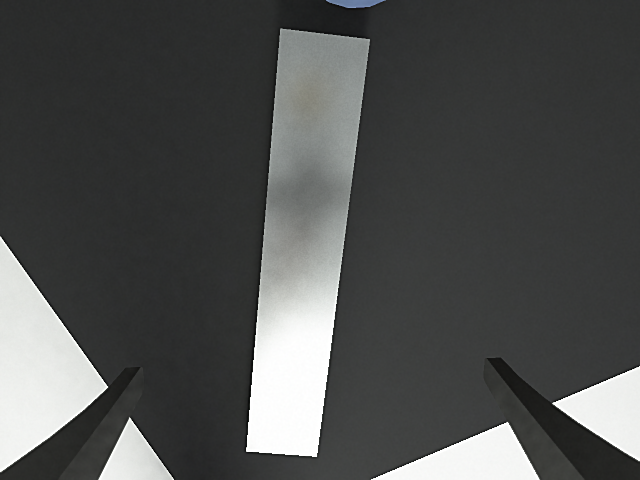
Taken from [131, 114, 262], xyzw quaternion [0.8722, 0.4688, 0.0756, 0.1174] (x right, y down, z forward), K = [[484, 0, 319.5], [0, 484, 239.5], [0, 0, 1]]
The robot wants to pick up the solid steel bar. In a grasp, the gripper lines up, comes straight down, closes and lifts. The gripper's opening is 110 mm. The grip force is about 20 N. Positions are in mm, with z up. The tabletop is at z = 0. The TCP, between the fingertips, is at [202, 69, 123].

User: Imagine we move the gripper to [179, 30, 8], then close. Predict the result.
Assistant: A finger hits the solid steel bar on the way in.
